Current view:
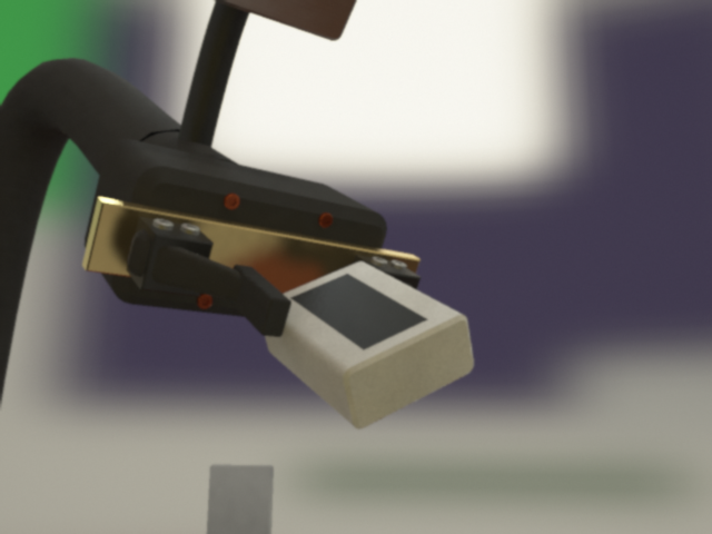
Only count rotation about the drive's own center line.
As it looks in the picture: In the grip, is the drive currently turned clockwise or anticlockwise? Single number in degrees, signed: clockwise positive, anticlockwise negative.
-30
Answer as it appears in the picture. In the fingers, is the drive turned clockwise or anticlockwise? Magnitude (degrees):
Anticlockwise, 30 degrees
